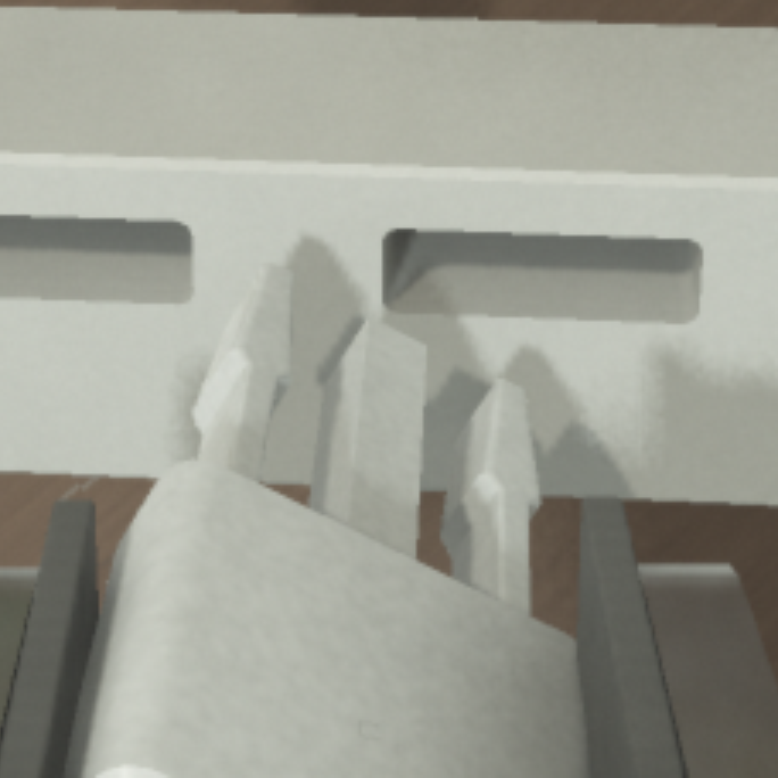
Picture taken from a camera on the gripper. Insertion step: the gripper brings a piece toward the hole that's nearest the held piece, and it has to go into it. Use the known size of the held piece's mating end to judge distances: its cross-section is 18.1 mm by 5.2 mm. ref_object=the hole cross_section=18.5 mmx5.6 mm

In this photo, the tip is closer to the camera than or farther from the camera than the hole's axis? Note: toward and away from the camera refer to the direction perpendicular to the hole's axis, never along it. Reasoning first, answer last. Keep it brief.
Tip at (375, 361), hole at (540, 276)
Gap along the axis ≈ 7.9 mm
Pushed straight in, it lands at (383, 284)
Its miss has a component of 17.4 px farther from the camera
Scale that way ≈ 14.9 px/mm
Offset = 17.4 / 14.9 = 1.2 mm
Answer: Farther

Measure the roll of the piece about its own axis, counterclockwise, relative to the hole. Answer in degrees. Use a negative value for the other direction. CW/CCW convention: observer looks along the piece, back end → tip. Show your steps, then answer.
Across its tip, its midline runs from (244, 295) to (504, 425)
Matched to the hole, that would run from (228, 356) to (523, 366)
So it's rolled about 28° clockwise
Answer: -28

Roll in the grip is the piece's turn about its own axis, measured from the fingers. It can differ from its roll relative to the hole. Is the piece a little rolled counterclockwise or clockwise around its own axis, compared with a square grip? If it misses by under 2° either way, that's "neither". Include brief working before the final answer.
Across its tip, its midline runs from (244, 295) to (504, 425)
Square in the fingers, that would run from (228, 355) to (523, 366)
So it's rolled about 28° clockwise
Answer: Clockwise

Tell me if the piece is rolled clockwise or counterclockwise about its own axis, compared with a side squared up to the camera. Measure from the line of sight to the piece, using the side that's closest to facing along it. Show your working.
Across its tip, its midline runs from (244, 295) to (504, 425)
Square to the camera, that would run from (228, 346) to (523, 375)
So it's rolled about 24° clockwise
Answer: Clockwise

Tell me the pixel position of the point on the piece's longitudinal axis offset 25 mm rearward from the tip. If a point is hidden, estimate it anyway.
(346, 683)

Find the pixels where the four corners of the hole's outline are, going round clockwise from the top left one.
(381, 228), (703, 239), (698, 324), (381, 312)

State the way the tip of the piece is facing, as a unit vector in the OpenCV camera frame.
[0.06, -0.34, 0.94]
